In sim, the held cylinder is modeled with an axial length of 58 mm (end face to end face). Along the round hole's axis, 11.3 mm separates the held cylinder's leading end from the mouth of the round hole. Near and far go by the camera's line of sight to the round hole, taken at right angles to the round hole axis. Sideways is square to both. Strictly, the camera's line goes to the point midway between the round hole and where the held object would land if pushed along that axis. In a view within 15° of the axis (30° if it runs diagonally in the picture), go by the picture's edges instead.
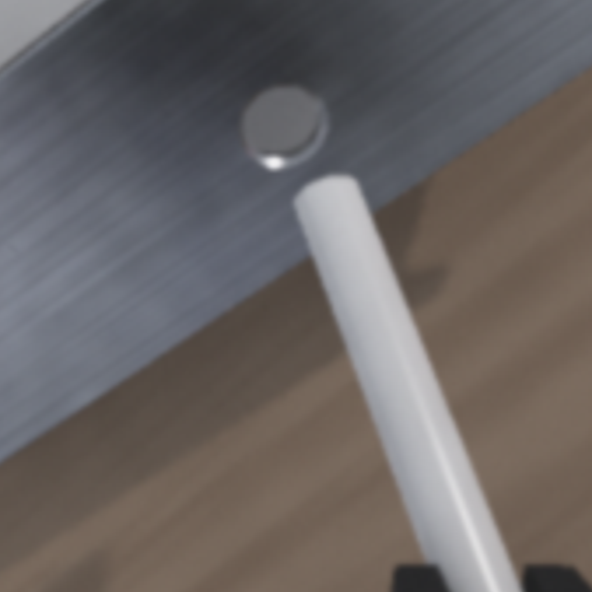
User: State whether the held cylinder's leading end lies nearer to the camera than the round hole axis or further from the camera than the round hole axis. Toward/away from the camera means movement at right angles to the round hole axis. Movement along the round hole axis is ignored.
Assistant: Further

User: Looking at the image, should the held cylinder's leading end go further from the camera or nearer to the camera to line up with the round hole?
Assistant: Nearer

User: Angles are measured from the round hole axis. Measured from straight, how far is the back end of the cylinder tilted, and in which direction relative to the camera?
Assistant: 35°, away from the camera

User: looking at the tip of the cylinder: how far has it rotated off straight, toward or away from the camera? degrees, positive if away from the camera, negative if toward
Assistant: -35°

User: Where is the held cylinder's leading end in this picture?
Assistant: [325, 194]

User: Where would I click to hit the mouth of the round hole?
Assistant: [283, 125]

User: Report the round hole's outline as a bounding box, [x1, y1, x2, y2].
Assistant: [244, 89, 322, 161]

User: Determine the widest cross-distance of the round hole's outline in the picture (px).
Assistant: 79

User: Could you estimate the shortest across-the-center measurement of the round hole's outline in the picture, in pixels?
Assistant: 71

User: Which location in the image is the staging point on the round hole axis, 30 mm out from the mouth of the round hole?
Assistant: [342, 255]

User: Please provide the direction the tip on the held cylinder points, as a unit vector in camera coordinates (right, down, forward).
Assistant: [-0.19, -0.83, 0.52]

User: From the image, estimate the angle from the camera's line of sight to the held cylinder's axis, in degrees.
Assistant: 62

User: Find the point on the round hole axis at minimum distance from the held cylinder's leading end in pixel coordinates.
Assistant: [302, 167]

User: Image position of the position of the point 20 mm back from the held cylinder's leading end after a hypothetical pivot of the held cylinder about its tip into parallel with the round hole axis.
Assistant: [372, 293]

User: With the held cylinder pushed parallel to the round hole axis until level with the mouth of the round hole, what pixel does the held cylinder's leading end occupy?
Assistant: [304, 150]

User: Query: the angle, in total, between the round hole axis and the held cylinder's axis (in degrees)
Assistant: 35
